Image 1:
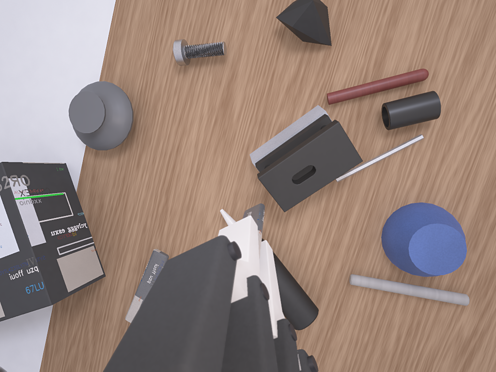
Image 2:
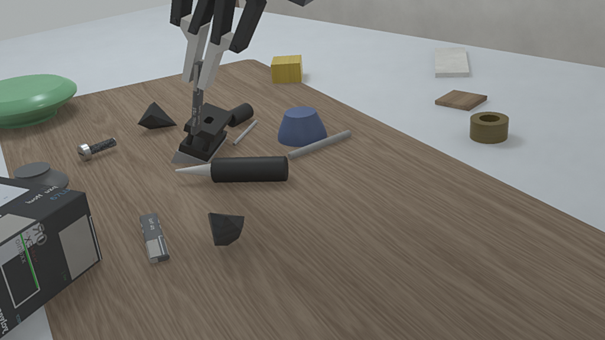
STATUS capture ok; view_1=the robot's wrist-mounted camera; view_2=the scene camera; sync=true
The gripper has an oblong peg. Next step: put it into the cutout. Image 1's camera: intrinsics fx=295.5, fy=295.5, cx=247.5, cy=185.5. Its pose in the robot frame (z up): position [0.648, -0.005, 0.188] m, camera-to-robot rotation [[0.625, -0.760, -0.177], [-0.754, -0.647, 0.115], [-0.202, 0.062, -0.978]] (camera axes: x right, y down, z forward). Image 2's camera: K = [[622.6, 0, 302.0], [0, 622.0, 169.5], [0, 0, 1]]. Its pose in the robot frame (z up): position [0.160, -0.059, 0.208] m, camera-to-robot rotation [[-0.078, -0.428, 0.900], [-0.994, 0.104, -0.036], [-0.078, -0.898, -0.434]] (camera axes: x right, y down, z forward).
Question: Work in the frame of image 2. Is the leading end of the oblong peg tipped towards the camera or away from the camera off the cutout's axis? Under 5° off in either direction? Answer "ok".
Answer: ok
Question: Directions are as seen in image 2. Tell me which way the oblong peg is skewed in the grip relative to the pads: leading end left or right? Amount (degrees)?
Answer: right, 10.7°
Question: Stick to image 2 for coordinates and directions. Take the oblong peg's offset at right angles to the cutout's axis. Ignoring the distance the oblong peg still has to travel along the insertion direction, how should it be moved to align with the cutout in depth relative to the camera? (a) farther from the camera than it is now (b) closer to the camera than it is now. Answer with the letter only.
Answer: a
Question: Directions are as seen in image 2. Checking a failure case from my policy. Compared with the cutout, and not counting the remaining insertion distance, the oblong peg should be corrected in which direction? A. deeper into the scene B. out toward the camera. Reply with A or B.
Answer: A
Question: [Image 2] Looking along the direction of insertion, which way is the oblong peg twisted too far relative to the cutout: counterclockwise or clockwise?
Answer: clockwise
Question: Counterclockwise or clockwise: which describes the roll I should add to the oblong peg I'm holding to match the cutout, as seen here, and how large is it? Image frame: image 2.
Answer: Counterclockwise, 7.6°.
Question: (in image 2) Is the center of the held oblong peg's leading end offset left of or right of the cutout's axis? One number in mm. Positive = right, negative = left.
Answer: -7.2
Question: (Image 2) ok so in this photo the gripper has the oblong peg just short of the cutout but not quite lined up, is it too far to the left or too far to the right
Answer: too far to the left
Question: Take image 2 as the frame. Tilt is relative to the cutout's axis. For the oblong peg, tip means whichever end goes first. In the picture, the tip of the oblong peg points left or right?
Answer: right
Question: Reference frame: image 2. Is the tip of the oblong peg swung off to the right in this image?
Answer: Yes.
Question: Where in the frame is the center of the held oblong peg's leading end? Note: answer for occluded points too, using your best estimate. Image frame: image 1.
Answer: [254, 210]
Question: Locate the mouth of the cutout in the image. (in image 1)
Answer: [303, 175]
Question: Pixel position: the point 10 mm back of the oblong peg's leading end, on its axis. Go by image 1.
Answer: [253, 216]
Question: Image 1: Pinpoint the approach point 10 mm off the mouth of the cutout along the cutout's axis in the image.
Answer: [308, 182]
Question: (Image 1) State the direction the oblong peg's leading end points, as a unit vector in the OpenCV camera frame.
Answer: [0.09, -0.25, 0.96]
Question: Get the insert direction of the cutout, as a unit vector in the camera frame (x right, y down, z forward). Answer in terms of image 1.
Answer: [-0.03, -0.38, 0.92]
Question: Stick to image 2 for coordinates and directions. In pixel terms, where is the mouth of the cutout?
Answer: [209, 120]
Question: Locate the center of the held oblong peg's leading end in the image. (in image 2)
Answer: [195, 132]
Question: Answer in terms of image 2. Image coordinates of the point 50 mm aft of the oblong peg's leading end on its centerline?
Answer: [199, 71]
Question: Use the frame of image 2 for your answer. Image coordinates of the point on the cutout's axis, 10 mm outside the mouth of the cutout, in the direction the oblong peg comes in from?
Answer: [211, 109]
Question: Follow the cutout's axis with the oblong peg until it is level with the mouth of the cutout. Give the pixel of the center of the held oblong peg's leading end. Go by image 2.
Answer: [195, 135]
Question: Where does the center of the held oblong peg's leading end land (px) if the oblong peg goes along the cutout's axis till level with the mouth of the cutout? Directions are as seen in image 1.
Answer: [254, 208]
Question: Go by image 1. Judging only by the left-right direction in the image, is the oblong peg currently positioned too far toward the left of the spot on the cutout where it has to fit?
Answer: Yes
